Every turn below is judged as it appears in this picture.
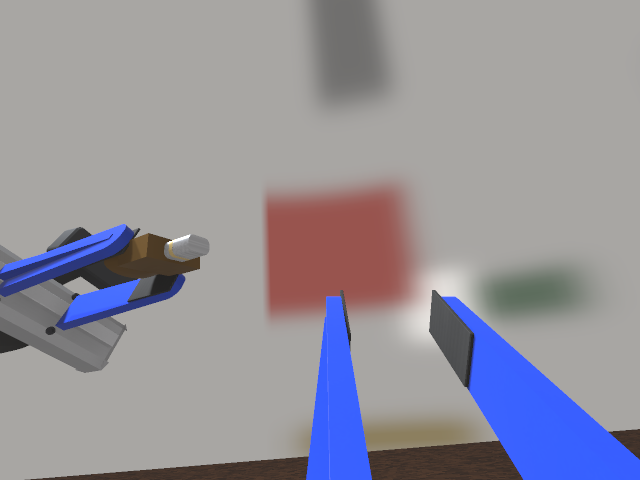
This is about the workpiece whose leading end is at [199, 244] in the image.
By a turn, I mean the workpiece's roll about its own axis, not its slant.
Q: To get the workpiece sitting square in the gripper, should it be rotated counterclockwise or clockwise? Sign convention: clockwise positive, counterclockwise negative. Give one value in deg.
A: 27
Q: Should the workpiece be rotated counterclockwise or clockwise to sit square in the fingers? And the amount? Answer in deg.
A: 27 degrees clockwise
